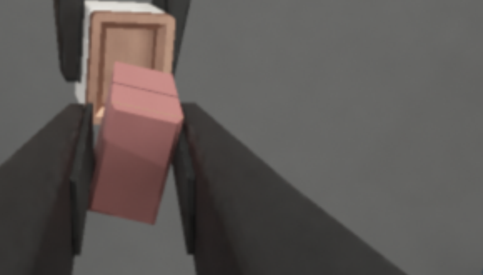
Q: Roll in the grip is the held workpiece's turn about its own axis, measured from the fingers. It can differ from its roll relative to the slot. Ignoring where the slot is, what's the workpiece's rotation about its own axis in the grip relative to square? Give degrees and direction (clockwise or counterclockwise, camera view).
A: 14.0° clockwise

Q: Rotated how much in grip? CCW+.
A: -14.0°

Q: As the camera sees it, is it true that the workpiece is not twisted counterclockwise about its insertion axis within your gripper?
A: Yes

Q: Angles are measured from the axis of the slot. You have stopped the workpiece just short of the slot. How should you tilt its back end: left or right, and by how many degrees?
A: Right, 11.4°

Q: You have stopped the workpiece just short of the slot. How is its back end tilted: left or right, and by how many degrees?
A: Left, 11.4°

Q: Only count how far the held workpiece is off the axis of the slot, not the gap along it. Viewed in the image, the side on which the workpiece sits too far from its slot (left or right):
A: Left

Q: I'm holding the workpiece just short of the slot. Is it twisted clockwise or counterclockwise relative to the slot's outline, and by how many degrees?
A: Clockwise, 9.4 degrees.

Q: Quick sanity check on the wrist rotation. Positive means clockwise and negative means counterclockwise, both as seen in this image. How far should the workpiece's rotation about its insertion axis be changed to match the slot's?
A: -9.4°

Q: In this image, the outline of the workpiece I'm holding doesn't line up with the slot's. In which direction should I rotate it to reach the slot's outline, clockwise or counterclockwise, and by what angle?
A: Counterclockwise, 9.4°.

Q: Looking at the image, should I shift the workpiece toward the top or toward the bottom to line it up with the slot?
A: Shift it toward the top of the image.

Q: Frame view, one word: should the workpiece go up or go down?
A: up

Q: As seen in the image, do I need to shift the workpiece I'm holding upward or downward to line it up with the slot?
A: upward
